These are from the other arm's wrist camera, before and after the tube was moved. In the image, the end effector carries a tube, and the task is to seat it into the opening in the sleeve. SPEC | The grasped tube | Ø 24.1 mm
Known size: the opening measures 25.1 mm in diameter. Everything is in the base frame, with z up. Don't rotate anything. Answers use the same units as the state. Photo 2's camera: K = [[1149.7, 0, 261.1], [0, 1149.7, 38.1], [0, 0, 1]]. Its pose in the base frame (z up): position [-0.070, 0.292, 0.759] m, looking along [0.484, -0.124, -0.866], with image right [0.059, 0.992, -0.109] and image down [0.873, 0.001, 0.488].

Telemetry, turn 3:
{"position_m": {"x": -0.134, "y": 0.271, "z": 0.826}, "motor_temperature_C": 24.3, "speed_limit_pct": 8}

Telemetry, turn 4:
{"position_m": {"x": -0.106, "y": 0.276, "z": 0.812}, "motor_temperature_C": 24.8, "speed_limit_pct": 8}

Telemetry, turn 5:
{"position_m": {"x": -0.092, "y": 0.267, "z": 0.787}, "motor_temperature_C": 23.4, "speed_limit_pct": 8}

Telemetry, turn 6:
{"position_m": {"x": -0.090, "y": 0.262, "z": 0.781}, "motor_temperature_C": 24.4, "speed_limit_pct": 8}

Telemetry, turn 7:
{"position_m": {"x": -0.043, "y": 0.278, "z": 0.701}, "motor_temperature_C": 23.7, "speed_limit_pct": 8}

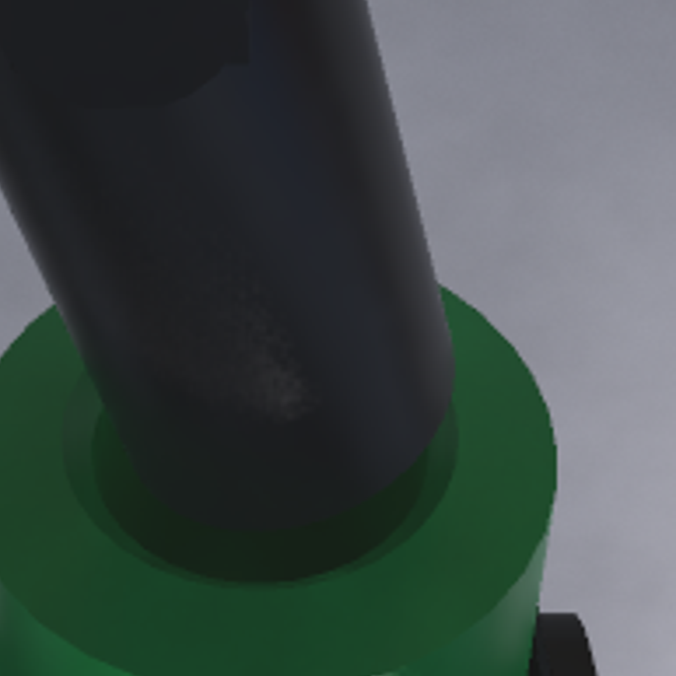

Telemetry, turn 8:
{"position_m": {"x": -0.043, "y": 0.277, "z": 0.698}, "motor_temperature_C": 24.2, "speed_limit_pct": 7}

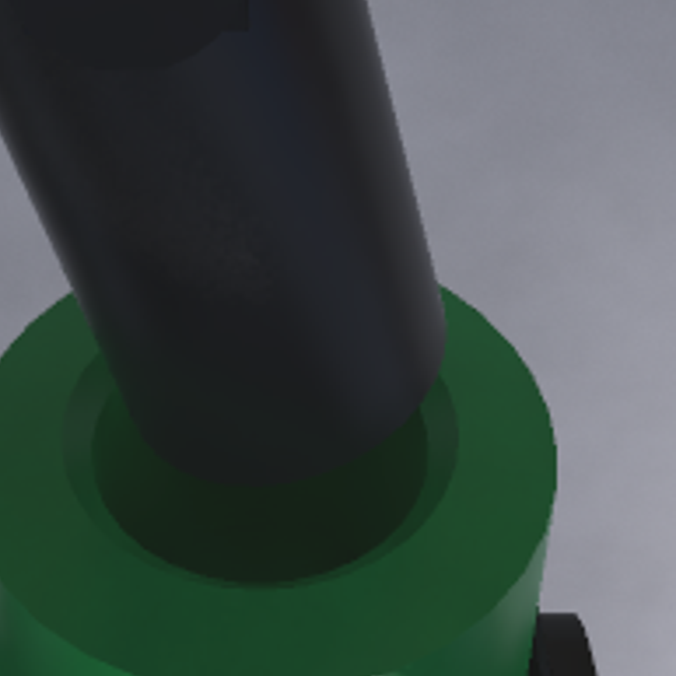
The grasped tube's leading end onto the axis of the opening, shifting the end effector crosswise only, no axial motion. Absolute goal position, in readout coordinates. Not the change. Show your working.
Now at {"x": -0.043, "y": 0.277, "z": 0.698}
Move by {"x": 0.000, "y": -0.002, "z": 0.002}
x: -0.043 + 0.000 = -0.043
y: 0.277 - 0.002 = 0.275
z: 0.698 + 0.002 = 0.700
Answer: {"x": -0.043, "y": 0.275, "z": 0.700}
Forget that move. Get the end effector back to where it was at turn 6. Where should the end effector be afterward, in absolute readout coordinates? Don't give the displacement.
{"x": -0.090, "y": 0.262, "z": 0.781}
